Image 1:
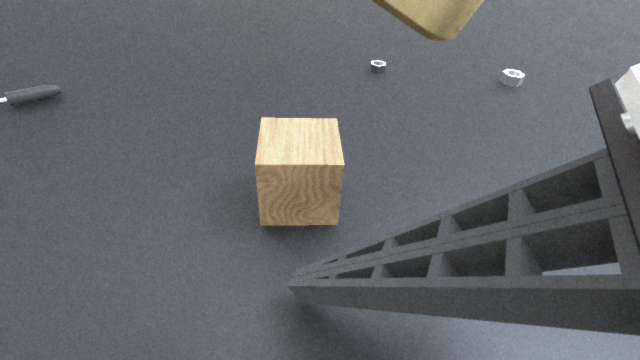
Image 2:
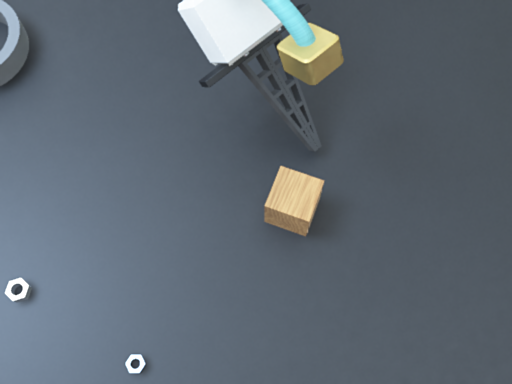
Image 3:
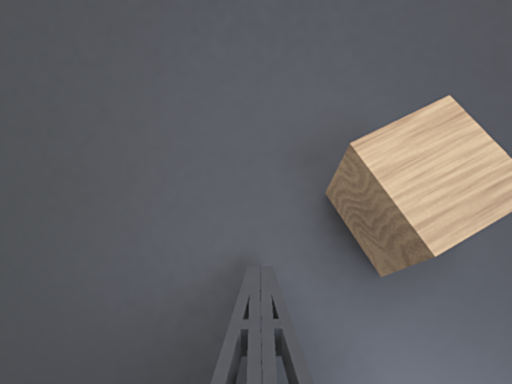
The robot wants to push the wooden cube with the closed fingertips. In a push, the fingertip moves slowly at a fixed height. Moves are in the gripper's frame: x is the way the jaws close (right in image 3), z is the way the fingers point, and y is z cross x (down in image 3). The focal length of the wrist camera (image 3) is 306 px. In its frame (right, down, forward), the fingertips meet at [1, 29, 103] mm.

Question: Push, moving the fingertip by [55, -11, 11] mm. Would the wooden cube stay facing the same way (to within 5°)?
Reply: No

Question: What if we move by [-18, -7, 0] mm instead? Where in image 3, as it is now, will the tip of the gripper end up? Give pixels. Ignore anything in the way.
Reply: [203, 261]
